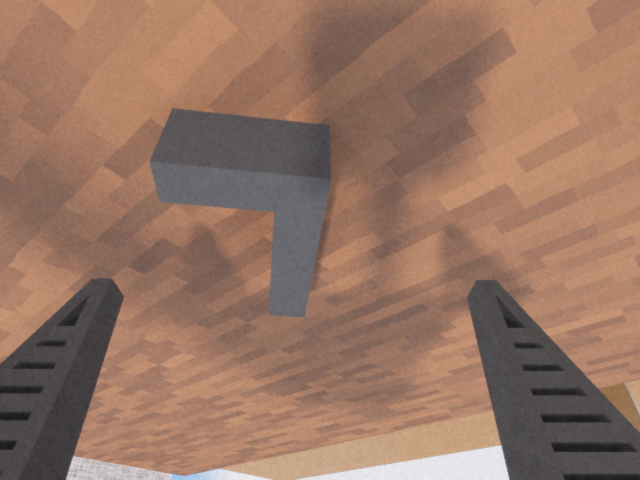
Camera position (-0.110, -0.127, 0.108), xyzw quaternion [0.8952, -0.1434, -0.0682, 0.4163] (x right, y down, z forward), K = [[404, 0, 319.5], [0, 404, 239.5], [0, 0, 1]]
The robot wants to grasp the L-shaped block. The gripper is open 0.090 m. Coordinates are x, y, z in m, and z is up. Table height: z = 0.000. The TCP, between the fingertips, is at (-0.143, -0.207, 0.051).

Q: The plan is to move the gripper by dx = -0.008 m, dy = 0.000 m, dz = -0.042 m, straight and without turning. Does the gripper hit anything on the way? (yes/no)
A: no
